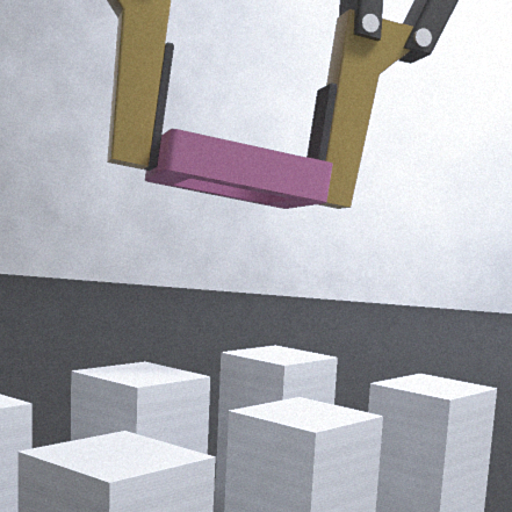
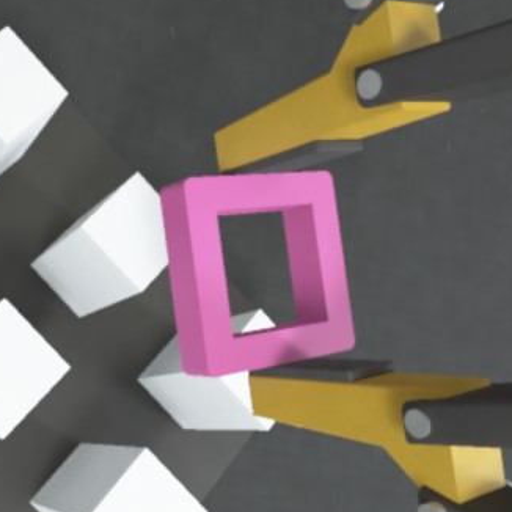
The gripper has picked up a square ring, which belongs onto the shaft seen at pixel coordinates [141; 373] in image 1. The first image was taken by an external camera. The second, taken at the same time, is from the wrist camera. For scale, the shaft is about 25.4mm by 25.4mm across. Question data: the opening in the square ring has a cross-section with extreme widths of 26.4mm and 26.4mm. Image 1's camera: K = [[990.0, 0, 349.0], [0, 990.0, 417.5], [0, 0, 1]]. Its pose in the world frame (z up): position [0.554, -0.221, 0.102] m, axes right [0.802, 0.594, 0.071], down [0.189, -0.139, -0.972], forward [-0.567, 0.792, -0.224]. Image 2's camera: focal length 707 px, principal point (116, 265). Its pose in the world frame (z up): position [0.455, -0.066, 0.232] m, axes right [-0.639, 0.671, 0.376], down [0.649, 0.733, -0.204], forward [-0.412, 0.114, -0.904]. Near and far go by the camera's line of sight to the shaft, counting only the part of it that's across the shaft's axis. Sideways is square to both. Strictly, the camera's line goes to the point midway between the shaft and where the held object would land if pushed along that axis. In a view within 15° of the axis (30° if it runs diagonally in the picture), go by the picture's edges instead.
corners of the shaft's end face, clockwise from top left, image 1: (71, 370), (145, 361), (210, 376), (137, 387)

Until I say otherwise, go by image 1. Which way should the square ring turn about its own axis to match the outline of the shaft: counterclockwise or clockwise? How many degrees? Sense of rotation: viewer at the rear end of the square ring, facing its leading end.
counterclockwise, 35.1 degrees
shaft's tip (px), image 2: (139, 230)
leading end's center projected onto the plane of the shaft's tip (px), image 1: (223, 374)

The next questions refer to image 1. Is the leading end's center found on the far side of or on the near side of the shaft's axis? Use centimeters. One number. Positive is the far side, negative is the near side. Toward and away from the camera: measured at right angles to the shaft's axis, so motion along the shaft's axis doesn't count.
0.38

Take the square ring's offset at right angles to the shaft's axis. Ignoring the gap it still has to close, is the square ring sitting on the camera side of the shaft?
No
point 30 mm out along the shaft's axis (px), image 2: (187, 201)
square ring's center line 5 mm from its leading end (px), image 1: (234, 172)
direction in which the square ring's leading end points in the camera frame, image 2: [-0.46, 0.09, 0.88]

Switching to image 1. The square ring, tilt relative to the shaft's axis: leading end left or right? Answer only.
left

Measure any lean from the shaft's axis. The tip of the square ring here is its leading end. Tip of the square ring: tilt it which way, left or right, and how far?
6.3° to the right
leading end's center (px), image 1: (231, 191)
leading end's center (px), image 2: (245, 271)
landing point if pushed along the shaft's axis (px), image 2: (154, 304)

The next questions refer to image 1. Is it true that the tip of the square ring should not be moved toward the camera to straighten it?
Yes
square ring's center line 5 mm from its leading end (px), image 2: (259, 269)
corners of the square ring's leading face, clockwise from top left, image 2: (157, 187), (300, 179), (324, 347), (182, 376)
